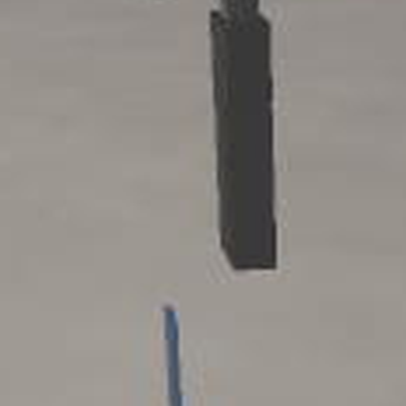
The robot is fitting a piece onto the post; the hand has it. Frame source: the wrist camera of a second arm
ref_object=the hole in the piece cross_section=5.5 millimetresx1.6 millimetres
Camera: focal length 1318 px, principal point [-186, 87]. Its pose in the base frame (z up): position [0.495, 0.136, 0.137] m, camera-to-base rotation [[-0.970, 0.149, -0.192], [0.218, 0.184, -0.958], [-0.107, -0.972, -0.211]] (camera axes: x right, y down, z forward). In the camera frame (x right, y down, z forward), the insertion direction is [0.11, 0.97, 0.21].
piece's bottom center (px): [247, 257]
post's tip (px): [170, 313]
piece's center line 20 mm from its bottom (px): [242, 115]
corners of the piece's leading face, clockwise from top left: [219, 246], [262, 243], [277, 269], [232, 272]
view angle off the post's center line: 67°
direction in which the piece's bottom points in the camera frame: [0.11, 0.97, 0.22]
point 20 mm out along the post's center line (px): [162, 174]
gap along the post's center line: 7.4 mm
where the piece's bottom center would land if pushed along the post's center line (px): [249, 309]
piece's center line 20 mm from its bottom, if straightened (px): [242, 114]

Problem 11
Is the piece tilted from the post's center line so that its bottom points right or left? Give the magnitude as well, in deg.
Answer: 0°

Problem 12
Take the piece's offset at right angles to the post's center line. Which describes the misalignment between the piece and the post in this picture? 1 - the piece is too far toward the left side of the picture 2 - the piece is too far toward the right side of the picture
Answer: 2

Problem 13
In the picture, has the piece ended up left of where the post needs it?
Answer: No

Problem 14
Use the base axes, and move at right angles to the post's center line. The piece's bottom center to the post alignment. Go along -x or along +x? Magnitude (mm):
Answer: 10.0 mm +x

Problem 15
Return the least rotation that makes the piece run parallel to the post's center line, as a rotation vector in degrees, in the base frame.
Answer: [1, 0, 0]

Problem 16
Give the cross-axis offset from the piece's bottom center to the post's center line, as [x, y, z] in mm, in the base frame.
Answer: [10.0, -3.6, 0.0]

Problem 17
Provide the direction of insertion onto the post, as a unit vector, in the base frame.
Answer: [0.00, 0.00, -1.00]

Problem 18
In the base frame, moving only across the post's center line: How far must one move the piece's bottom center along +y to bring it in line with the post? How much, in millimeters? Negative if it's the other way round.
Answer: -3.6
